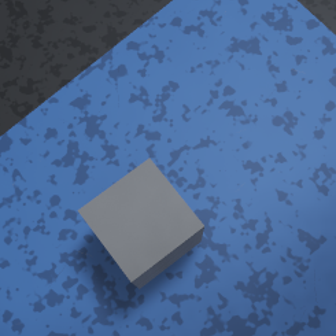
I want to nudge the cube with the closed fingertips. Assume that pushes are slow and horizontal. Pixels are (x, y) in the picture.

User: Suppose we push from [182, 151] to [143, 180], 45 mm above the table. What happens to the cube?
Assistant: It slides, and turns counterclockwise by about 15° (seen from above).

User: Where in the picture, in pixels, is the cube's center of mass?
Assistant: [144, 227]

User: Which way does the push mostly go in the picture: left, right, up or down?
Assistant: left
